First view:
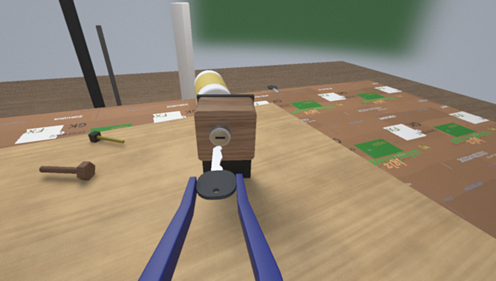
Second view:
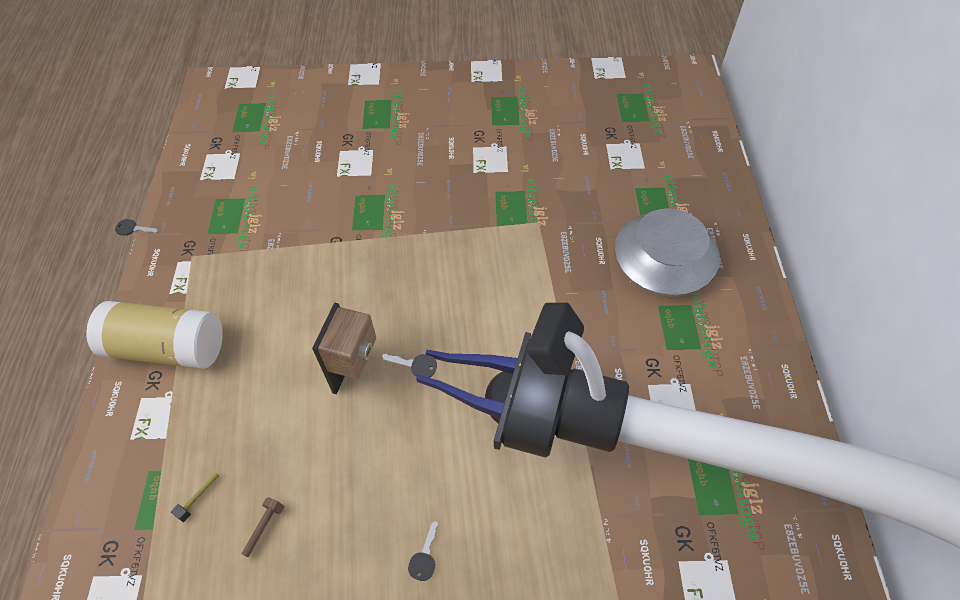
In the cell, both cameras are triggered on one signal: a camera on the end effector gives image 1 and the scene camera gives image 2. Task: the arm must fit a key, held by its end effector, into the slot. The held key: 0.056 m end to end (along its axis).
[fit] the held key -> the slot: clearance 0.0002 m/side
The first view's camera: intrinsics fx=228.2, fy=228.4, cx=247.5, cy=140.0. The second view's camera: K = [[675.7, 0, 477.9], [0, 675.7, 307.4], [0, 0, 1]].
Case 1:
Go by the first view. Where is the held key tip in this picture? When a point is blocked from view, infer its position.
x=218, y=147
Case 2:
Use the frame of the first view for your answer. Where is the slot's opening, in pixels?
x=220, y=137
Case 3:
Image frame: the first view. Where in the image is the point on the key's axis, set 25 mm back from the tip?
x=217, y=166
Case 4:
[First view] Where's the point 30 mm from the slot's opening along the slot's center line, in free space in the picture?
x=219, y=157
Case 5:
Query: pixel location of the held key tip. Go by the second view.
x=382, y=355
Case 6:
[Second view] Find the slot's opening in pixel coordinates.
x=368, y=351
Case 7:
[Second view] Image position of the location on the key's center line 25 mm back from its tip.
x=406, y=361
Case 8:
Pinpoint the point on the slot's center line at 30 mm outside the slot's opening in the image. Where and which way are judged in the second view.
x=396, y=358
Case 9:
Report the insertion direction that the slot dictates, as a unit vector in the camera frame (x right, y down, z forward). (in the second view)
[-0.96, -0.23, 0.16]
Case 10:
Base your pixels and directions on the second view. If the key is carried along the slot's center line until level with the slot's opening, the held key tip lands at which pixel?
x=368, y=351
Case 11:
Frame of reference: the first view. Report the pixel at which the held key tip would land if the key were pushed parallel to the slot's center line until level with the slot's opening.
x=219, y=137
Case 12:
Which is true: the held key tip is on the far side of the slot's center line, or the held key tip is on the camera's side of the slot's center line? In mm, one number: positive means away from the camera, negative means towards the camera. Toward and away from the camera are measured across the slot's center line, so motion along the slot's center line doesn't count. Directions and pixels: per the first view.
-0.3
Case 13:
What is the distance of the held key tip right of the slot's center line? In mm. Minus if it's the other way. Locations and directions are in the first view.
-0.7
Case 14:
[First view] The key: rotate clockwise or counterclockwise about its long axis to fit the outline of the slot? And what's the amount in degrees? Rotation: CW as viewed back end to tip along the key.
Unclear from this view: probably between 21° clockwise and 8° counterclockwise. I'd look again from closer, or from another side.
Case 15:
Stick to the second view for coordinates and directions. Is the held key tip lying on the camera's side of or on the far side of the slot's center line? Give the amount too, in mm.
0.7 mm to the camera's side
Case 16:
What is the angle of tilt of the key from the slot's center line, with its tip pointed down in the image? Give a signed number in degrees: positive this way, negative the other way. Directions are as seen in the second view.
0
